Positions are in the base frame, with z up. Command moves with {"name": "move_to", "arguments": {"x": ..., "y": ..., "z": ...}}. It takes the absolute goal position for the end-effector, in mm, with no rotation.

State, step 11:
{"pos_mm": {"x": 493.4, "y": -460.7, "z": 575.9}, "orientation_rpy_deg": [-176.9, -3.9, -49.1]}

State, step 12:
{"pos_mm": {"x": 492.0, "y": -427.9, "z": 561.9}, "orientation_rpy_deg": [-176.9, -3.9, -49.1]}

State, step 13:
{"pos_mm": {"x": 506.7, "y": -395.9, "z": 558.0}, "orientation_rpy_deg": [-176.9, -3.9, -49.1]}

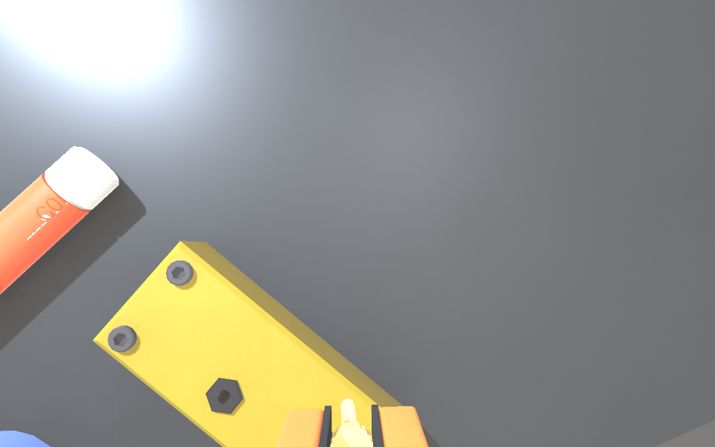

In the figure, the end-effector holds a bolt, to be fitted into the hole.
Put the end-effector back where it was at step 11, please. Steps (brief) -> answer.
Now at {"x": 506.7, "y": -395.9, "z": 558.0}
Move by {"x": -13.3, "y": -64.8, "z": 17.9}
x: 506.7 - 13.3 = 493.4
y: -395.9 - 64.8 = -460.7
z: 558.0 + 17.9 = 575.9
Answer: {"name": "move_to", "arguments": {"x": 493.4, "y": -460.7, "z": 575.9}}
